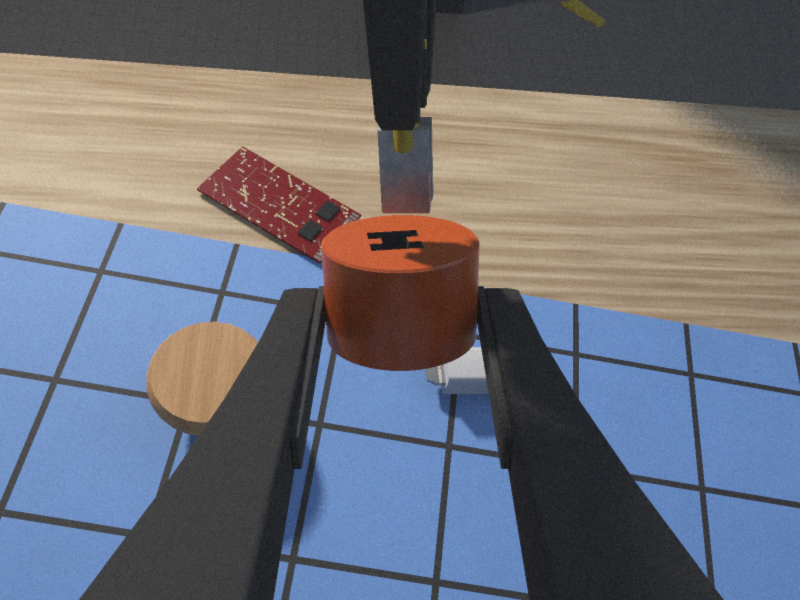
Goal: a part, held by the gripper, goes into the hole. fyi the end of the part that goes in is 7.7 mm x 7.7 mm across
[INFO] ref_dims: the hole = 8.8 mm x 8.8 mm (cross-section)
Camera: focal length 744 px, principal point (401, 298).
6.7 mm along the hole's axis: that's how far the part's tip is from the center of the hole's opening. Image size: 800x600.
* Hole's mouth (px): (394, 240)
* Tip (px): (408, 205)
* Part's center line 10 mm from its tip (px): (406, 145)
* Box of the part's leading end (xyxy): [382, 197, 433, 214]
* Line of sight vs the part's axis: 69°
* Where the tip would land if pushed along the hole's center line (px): (408, 243)
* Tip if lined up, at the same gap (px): (393, 202)
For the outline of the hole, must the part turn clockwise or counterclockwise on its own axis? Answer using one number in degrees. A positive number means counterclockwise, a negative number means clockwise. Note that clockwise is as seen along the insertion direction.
14
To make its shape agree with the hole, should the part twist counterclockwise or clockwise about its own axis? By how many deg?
14° counterclockwise
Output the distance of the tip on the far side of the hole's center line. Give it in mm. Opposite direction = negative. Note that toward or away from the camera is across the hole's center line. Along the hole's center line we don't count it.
-1.8
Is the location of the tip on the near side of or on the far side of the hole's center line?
Near side
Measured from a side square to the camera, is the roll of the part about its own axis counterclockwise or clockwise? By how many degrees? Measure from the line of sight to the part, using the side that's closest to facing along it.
7° clockwise
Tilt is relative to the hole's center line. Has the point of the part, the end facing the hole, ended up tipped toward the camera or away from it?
Away from it
